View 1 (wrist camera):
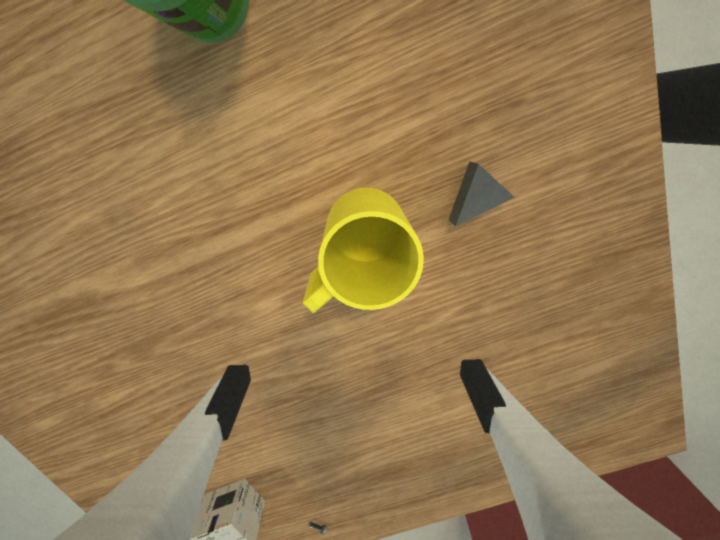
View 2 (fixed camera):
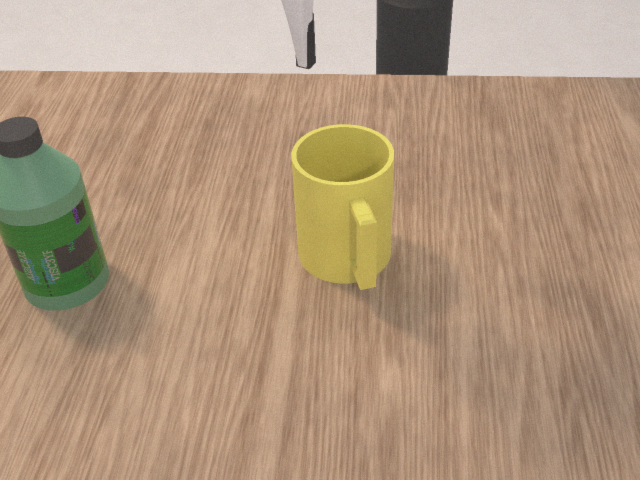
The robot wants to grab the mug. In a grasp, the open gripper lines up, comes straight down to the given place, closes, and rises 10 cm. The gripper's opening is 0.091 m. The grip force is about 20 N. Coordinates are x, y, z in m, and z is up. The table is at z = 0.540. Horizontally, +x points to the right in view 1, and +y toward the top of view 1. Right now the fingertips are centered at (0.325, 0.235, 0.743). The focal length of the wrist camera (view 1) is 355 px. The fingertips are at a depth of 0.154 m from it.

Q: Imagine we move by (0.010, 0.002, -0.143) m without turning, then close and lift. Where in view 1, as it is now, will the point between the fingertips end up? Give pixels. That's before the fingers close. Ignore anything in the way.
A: (365, 254)

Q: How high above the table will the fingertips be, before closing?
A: 0.060 m

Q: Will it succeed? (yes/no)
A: yes

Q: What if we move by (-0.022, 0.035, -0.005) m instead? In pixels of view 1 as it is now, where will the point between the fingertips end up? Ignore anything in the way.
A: (300, 293)

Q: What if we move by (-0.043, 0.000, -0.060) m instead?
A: (280, 306)
